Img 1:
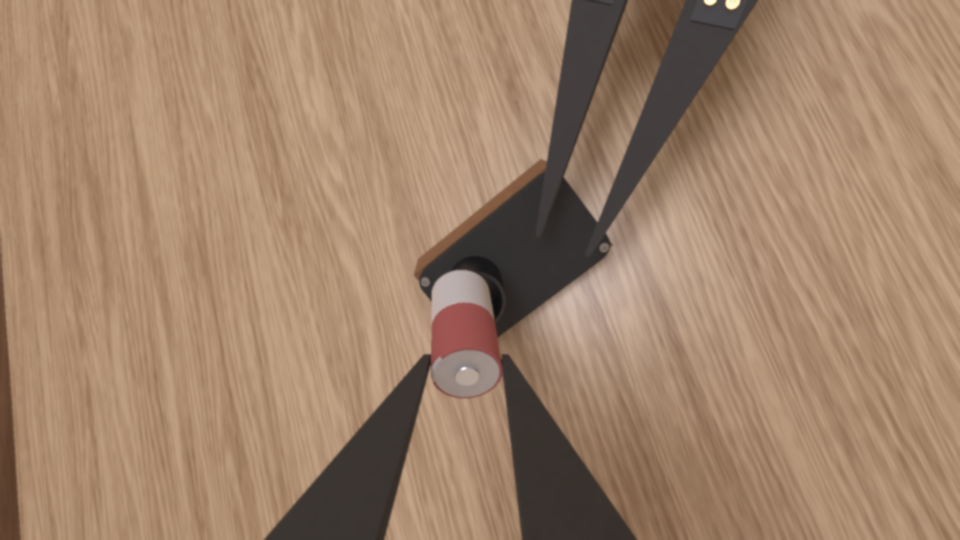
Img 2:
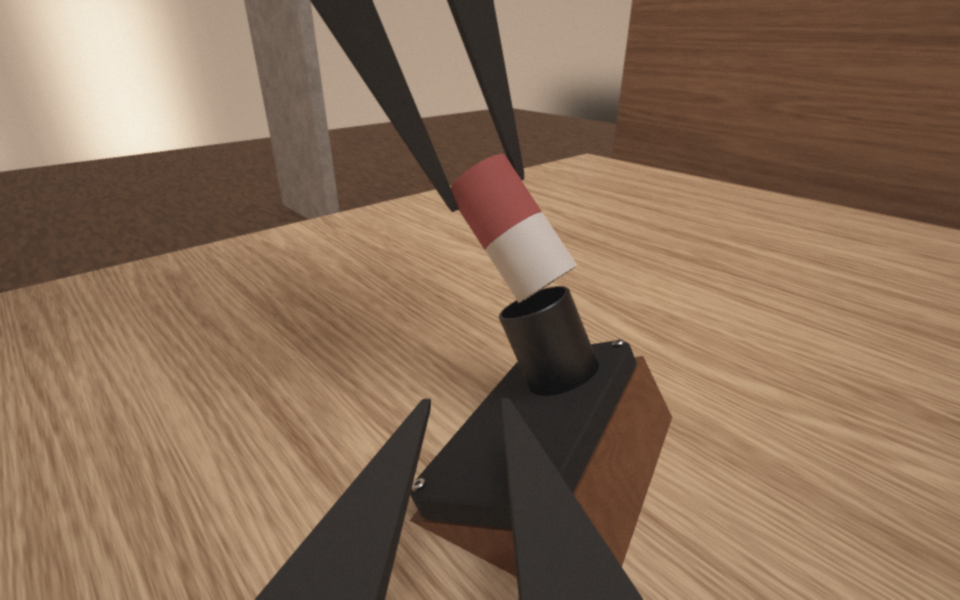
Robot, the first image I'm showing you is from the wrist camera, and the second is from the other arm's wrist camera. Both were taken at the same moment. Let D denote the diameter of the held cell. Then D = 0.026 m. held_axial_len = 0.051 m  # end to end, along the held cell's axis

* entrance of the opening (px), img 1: (474, 301)
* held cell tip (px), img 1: (460, 293)
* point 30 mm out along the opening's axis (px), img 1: (473, 325)
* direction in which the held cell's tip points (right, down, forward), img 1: [-0.08, -0.53, 0.84]
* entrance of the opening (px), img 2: (533, 302)
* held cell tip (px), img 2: (548, 284)
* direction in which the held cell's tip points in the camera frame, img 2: [0.54, 0.84, -0.05]
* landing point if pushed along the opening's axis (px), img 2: (552, 296)
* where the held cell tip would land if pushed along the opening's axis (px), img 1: (461, 290)

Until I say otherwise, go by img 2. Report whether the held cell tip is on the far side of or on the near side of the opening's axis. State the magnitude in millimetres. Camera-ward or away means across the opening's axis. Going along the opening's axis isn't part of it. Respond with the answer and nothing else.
near side, 3.1 mm

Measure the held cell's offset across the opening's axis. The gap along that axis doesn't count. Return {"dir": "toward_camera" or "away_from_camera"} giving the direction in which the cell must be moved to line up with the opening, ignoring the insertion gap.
{"dir": "away_from_camera"}

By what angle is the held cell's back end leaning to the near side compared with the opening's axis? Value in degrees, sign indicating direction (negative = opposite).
-15

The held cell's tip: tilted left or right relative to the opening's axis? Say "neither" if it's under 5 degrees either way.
right

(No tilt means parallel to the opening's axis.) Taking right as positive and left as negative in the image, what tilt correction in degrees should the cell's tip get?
-11°

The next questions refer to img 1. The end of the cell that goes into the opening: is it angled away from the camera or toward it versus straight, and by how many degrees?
Toward the camera, 17°

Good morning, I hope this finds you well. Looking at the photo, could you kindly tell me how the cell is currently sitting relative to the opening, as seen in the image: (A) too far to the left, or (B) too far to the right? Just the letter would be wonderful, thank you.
A

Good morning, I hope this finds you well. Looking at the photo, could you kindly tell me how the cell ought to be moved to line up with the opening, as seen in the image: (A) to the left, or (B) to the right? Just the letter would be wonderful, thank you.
B
